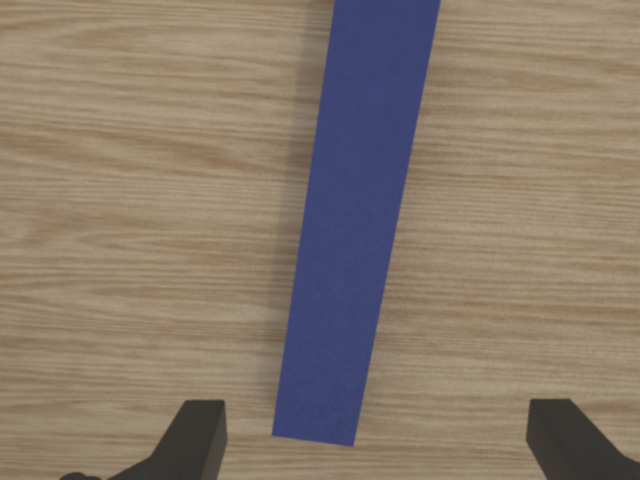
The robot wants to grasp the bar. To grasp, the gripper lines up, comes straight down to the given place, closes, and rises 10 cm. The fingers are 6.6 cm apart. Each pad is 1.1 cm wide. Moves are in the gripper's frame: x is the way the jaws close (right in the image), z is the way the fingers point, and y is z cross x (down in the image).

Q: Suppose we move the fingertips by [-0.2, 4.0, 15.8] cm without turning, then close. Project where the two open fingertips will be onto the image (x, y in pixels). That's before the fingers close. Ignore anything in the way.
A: [281, 306] and [409, 305]

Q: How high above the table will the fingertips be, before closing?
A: 1.3 cm

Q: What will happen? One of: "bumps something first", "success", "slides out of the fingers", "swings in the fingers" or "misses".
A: success
